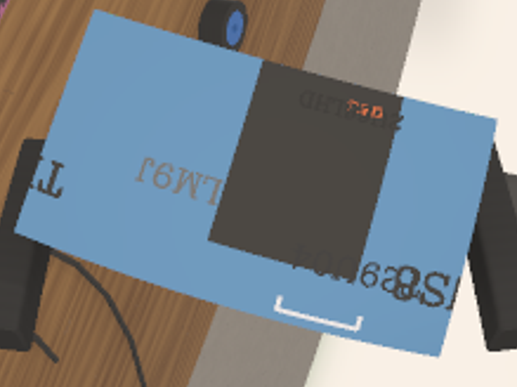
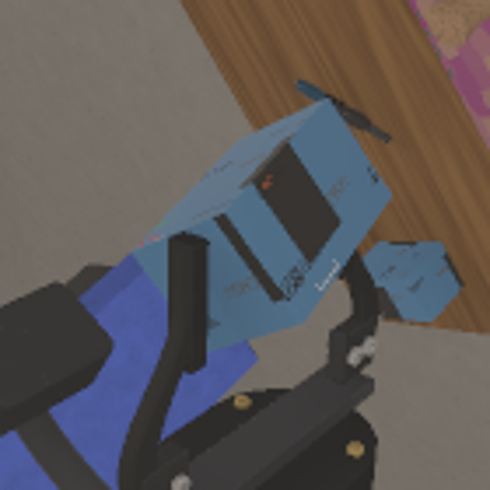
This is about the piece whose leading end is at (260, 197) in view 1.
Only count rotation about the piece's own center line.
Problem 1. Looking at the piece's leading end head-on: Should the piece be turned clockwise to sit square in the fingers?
Yes
